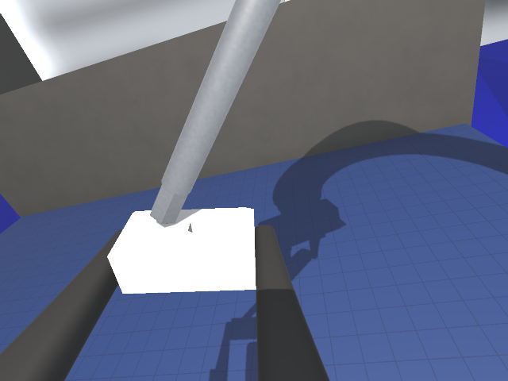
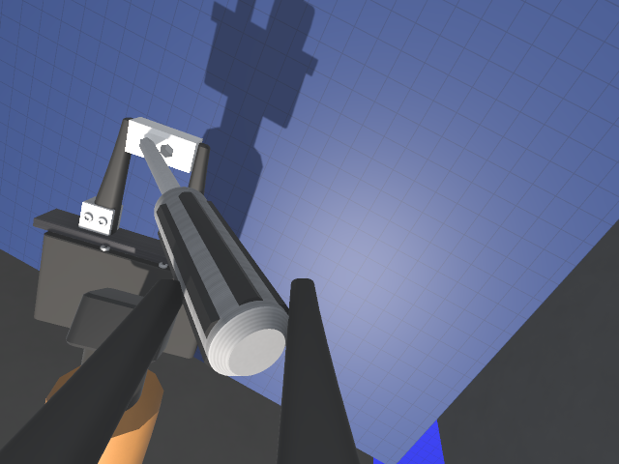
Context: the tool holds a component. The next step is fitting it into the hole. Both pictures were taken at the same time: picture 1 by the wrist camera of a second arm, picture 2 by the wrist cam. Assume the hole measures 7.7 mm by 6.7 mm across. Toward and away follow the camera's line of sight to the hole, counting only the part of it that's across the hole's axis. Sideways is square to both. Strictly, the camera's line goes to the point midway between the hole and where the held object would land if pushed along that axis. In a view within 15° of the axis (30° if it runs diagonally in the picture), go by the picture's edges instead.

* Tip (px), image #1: (162, 216)
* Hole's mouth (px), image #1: (201, 223)
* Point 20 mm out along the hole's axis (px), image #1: (190, 153)
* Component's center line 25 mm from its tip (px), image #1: (199, 132)
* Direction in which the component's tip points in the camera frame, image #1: [-0.46, 0.79, 0.40]
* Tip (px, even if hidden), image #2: (146, 143)
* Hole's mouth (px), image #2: (166, 151)
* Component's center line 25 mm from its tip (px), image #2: (153, 157)
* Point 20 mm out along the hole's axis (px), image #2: (151, 159)
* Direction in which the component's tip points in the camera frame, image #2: [-0.49, -0.46, 0.74]
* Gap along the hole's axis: 2 mm
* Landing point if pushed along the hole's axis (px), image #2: (147, 143)
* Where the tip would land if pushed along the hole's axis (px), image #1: (164, 222)
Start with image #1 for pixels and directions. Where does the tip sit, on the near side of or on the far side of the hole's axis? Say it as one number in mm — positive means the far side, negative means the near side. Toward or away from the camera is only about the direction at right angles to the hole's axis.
4
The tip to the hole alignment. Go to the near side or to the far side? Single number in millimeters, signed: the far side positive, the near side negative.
-4
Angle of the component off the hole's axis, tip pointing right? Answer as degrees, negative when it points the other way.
-29.3
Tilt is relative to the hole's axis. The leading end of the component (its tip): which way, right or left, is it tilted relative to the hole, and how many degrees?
Left, 29.3°
